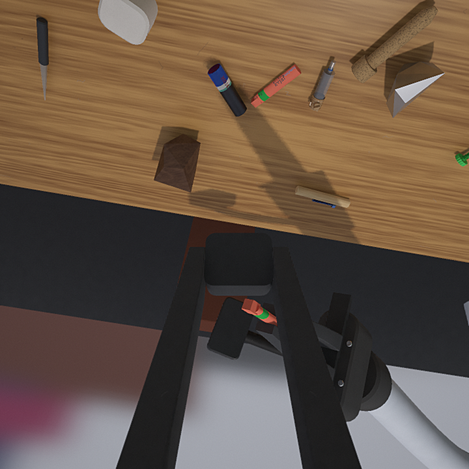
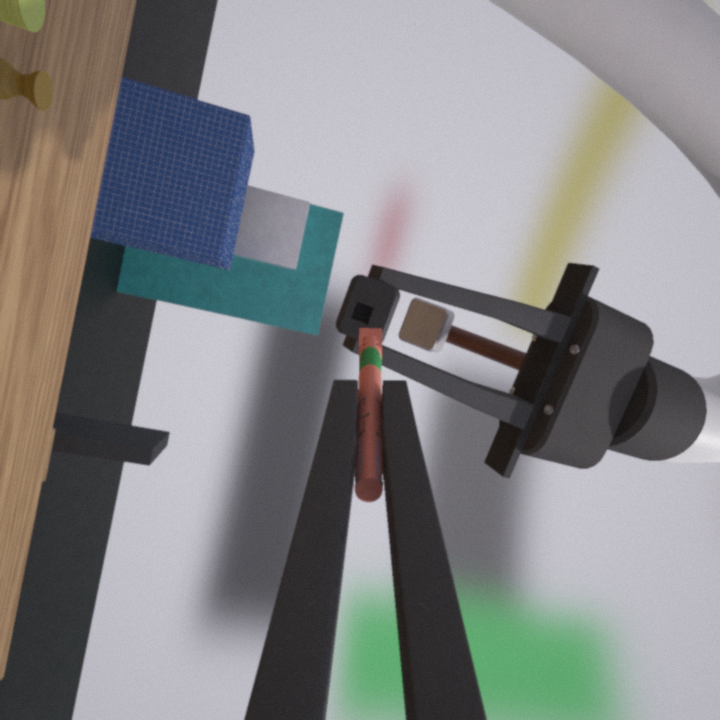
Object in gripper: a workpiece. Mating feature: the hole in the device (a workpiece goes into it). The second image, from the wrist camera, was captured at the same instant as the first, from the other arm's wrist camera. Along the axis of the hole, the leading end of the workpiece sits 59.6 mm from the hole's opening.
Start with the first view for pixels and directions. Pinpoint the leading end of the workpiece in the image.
(247, 304)

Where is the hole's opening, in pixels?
(243, 267)

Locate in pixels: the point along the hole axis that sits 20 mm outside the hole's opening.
(242, 281)

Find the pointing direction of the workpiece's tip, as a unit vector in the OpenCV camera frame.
[-0.55, -0.49, -0.68]

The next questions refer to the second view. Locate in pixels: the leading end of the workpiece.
(370, 336)

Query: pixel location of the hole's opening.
(362, 313)

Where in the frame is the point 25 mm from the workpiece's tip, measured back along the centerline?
(369, 396)

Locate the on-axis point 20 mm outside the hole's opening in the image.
(364, 316)

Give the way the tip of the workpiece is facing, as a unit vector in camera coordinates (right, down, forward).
[0.01, -0.69, 0.73]

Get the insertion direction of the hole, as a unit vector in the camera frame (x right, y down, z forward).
[-0.05, -0.16, 0.99]

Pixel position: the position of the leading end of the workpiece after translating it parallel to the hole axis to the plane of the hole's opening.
(362, 321)

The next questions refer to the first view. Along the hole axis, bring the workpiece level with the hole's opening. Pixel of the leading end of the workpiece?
(250, 270)

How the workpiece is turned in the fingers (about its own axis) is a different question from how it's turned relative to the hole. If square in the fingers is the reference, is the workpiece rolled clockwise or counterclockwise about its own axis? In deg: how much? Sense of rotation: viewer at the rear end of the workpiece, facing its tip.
0°

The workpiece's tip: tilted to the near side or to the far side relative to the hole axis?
Far side

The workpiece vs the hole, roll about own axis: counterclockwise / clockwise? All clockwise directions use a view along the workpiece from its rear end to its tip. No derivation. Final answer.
Counterclockwise

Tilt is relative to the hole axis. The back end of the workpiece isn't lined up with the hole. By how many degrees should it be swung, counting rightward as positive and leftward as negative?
-34°

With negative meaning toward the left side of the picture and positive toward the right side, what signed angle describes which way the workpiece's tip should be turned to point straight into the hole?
+34°

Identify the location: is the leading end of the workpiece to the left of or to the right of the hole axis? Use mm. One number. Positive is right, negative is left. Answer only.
+3.5

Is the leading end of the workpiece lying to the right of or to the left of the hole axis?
Right

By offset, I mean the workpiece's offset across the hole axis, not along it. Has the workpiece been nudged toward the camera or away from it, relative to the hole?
Toward it

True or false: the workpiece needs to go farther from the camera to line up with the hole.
True

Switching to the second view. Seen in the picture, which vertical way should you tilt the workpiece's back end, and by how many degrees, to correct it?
Up, 34°

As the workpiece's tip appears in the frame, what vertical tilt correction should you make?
Tip tilted down
